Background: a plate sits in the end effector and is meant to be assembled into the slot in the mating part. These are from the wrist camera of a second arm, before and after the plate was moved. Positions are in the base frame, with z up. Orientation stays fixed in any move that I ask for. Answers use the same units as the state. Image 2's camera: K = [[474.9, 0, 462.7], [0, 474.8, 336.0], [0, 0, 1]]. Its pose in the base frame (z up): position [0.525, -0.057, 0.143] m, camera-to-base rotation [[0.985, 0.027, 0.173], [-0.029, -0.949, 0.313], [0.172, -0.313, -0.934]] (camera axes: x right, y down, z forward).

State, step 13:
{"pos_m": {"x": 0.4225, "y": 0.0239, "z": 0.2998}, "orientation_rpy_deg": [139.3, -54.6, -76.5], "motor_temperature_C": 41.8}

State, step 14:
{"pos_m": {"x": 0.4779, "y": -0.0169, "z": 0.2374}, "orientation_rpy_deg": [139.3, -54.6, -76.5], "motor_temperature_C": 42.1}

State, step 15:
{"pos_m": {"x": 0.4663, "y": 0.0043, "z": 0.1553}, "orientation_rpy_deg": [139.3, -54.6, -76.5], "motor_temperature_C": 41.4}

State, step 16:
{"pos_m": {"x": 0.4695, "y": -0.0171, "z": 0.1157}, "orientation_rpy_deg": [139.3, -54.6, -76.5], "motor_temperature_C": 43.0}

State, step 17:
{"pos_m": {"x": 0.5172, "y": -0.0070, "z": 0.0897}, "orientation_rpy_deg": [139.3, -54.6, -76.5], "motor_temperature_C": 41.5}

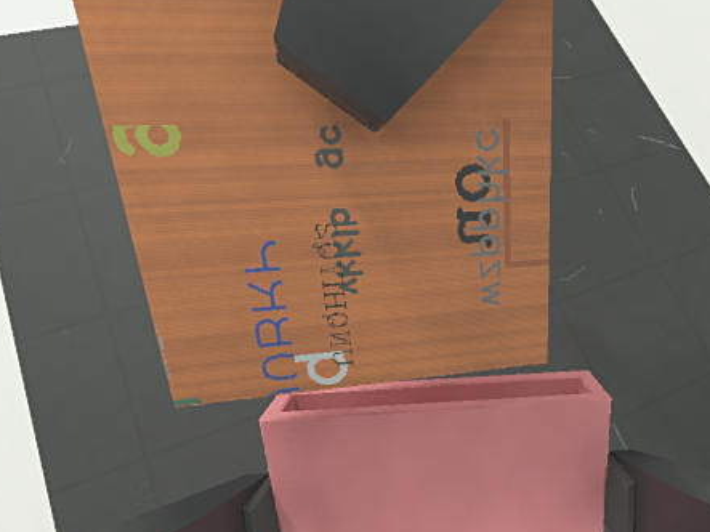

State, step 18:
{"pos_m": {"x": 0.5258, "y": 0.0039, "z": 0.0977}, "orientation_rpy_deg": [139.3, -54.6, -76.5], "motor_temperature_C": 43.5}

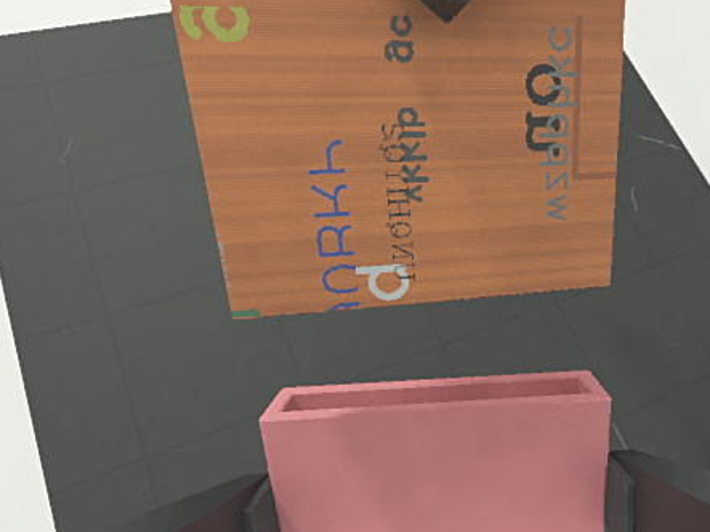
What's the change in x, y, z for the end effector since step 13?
{"x": 0.1033, "y": -0.0200, "z": -0.2021}
